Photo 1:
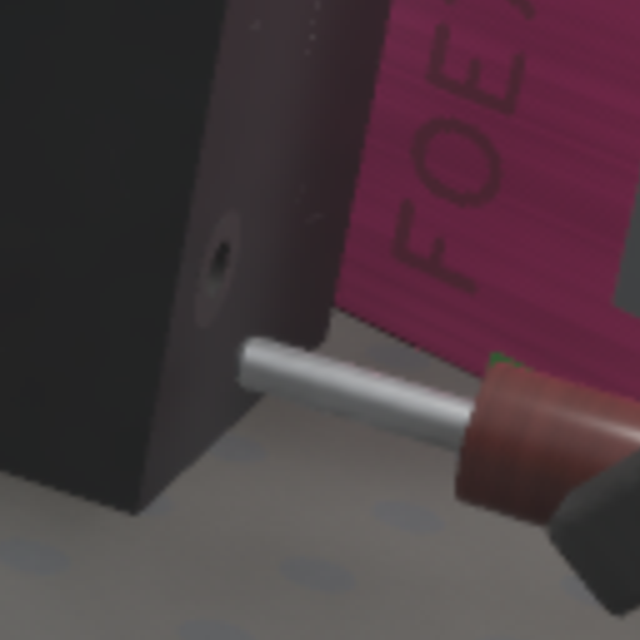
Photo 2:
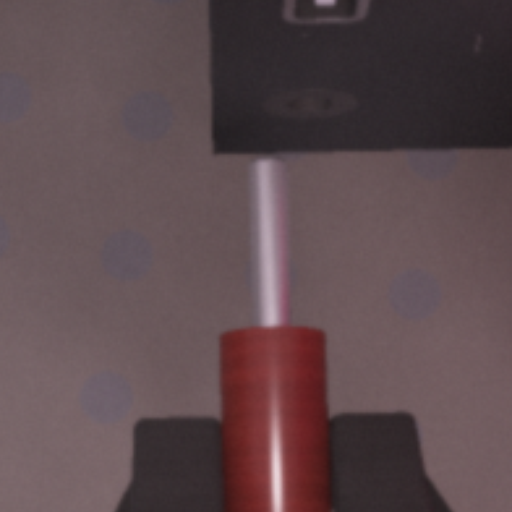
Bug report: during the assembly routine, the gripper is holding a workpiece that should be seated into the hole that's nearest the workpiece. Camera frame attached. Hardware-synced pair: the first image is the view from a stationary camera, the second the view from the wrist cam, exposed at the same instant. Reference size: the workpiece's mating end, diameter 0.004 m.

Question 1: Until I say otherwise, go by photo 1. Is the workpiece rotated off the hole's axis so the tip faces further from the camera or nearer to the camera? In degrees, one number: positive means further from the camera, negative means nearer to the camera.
0
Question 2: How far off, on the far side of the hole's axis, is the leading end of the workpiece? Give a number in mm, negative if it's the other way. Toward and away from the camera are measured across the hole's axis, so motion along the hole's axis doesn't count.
-2
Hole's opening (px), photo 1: (217, 268)
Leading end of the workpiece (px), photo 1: (240, 359)
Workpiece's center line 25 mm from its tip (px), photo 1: (577, 461)
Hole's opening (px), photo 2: (310, 103)
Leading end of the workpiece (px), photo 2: (267, 159)
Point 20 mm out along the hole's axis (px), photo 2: (316, 303)
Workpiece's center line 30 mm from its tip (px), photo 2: (275, 455)
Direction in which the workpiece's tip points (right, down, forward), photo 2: [-0.02, -0.99, 0.13]
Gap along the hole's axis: 4 mm
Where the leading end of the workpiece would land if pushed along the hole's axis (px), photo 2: (266, 119)
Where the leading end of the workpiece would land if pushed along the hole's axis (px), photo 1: (188, 343)
